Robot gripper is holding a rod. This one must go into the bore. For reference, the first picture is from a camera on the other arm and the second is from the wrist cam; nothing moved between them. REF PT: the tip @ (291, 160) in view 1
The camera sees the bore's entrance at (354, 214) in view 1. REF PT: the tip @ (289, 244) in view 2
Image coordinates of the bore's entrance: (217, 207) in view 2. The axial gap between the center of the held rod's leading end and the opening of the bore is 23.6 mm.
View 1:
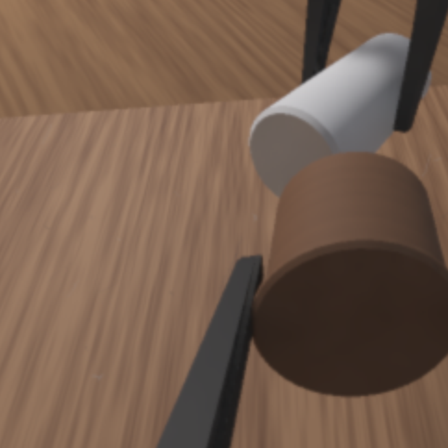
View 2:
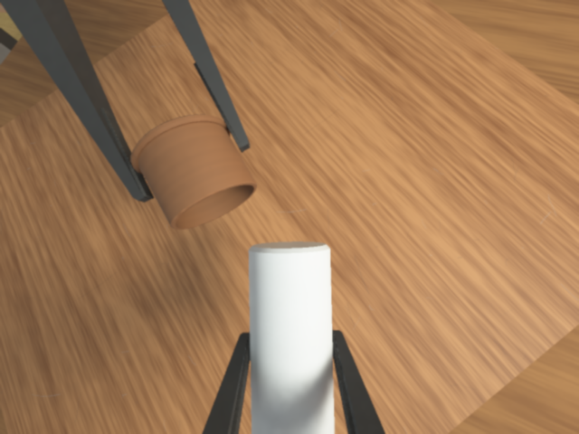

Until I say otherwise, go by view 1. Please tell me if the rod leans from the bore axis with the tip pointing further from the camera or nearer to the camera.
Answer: Nearer

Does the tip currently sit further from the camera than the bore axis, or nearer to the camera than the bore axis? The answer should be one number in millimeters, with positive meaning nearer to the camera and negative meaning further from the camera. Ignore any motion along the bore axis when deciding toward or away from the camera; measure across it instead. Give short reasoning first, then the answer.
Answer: View 1: tip at (291, 160), bore at (354, 214)
View 2: tip at (289, 244), bore at (217, 207)
Let g be the gap along the axis, d the offset away from view 1's camera, and s the offset to the right in view 1
s ≈ -14.7 mm
In view 1 it looks 13.4 mm out along the axis: 0.67 g - 0.73 d - 0.07 s = 13.4
In view 2 it looks 23.0 mm out along the axis: 0.97 g + 0.25 d + 0.07 s = 23.0
Solving: g = 23.6 mm, d = 4.7 mm
Answer: -4.7

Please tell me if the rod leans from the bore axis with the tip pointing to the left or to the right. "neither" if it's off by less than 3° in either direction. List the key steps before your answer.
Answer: Tip at (291, 160)
50 mm back along its center line: (375, 87)
If it were straight, that would be at (304, 69)
The difference has a component of 71.5 px to the right
At about 2.94 px/mm, that's 71.5 / 2.94 = 24.3 mm
Its rear end leans asin(24.3 / 50) = 29° that way, so its tip points to the left
Answer: Left

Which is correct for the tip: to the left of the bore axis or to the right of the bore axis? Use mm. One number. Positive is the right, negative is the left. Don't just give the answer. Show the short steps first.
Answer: Tip at (291, 160), bore at (354, 214)
Gap along the axis ≈ 23.6 mm
Pushed straight in, it lands at (281, 232)
Its miss has a component of 71.4 px to the left
Scale that way ≈ 4.85 px/mm
Offset = 71.4 / 4.85 = 14.7 mm
Answer: -14.7
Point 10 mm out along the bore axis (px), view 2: (231, 232)
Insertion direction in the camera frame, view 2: [-0.50, -0.86, 0.09]
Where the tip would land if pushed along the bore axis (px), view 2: (256, 188)

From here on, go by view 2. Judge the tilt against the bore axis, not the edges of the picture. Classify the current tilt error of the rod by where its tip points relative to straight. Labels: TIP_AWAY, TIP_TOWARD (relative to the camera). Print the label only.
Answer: TIP_TOWARD

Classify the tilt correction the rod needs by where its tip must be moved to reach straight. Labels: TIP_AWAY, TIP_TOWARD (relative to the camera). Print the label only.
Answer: TIP_AWAY
